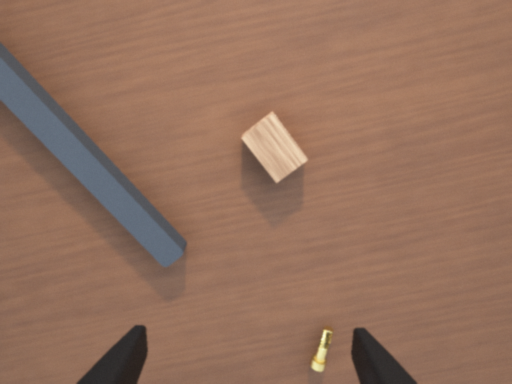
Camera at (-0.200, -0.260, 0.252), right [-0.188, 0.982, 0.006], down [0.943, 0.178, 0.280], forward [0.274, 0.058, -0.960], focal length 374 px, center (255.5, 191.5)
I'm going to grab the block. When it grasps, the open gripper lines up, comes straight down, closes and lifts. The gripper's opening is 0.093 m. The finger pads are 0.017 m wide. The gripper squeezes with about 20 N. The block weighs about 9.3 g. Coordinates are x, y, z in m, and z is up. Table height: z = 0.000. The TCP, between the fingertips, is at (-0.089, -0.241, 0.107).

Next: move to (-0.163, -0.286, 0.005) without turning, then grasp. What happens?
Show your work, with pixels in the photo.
Open fingertips: (133, 131) and (275, 133)
Their height above the table: 0.005 m
Way in: a finger hits the block at (281, 146).
Answer: A finger hits the block on the way in.

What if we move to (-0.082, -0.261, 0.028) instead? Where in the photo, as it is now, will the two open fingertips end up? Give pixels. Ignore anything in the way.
(148, 265) and (289, 267)

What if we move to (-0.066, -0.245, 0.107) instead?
(132, 380) and (330, 382)
